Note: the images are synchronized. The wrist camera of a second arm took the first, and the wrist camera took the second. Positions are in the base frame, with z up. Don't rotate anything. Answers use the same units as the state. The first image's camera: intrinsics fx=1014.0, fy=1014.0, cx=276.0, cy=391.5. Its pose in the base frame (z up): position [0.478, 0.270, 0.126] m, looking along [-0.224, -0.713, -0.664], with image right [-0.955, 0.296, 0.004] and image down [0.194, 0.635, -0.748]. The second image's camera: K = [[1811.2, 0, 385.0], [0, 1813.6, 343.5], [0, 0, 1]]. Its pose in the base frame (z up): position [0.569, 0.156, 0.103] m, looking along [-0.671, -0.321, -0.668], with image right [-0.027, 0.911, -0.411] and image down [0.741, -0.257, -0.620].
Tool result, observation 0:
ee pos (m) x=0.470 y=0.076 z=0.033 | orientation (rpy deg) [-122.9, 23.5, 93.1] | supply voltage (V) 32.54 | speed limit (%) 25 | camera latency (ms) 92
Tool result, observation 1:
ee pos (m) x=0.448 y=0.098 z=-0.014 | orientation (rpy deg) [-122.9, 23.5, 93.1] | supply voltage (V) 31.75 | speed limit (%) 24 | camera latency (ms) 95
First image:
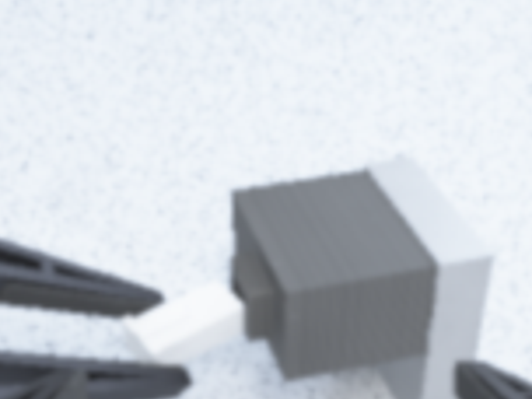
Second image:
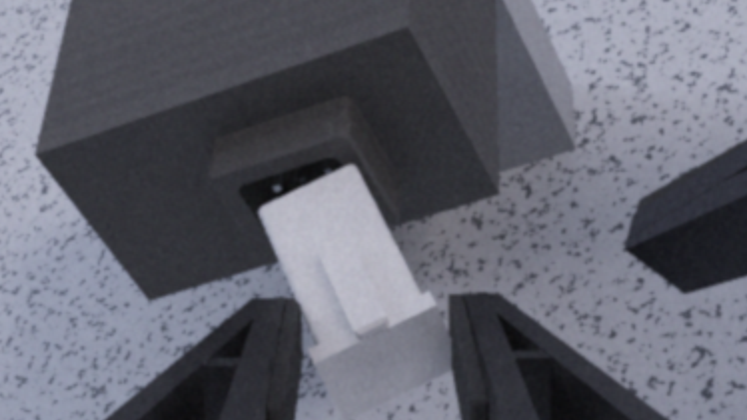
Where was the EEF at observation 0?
x=0.470 y=0.076 z=0.033
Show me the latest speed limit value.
24%
